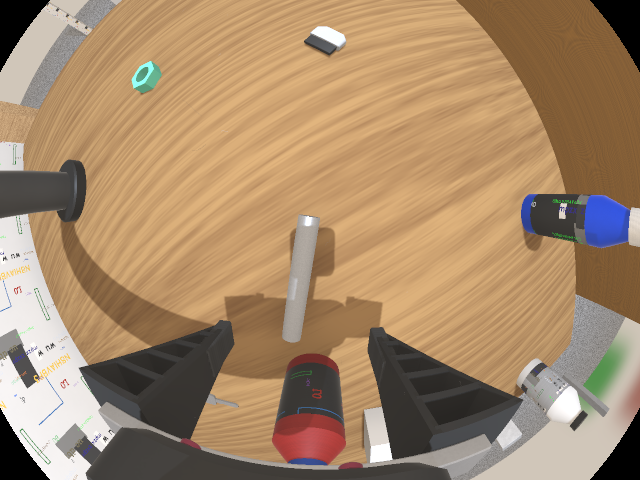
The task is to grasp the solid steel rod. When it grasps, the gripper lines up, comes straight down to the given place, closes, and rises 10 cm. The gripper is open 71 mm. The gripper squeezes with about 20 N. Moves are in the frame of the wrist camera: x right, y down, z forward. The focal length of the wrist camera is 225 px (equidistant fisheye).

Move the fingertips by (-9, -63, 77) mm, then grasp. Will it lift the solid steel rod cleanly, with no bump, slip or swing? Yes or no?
Yes
